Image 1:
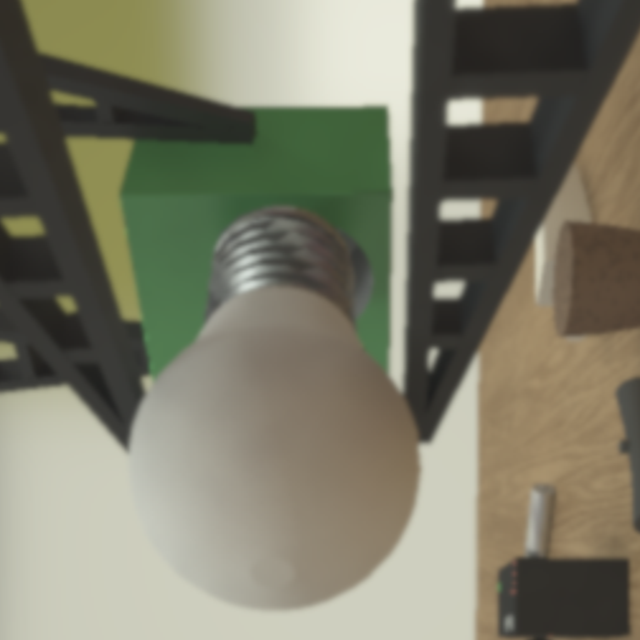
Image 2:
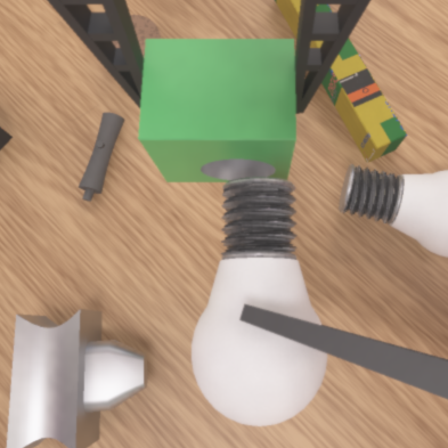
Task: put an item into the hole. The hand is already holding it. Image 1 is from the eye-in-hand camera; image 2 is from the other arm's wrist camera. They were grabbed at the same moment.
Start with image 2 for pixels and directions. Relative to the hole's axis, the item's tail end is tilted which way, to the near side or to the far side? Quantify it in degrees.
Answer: 1° to the far side

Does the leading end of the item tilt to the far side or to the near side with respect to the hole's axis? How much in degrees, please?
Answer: 1° to the near side

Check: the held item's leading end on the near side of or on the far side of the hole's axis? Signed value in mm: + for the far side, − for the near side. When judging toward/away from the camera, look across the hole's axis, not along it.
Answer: -3.3

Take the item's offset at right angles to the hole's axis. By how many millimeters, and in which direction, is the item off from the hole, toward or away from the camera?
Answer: 3.3 mm toward the camera

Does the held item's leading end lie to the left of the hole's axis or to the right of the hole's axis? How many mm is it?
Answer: 7.4 mm right

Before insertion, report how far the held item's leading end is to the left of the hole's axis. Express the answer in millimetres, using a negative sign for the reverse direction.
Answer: -7.4

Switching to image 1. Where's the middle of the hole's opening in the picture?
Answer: (302, 281)

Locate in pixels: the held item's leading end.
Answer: (282, 266)

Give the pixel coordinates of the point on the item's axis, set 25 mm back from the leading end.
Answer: (280, 349)

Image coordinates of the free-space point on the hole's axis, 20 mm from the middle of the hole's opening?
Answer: (299, 345)

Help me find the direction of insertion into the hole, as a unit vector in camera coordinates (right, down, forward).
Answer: [-0.01, -0.73, 0.69]

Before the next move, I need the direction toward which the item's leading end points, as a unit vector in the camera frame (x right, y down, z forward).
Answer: [-0.03, -0.73, 0.69]

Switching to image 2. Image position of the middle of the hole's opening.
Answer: (238, 170)

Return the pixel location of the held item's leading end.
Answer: (258, 185)

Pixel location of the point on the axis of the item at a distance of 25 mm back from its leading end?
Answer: (259, 258)

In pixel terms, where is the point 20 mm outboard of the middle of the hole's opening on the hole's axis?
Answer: (237, 226)

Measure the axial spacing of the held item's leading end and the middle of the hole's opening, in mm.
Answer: 6.3

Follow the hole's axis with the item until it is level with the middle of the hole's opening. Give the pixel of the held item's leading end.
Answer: (258, 168)

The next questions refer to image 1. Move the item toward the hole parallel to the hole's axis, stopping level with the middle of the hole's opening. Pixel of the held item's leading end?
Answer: (284, 247)
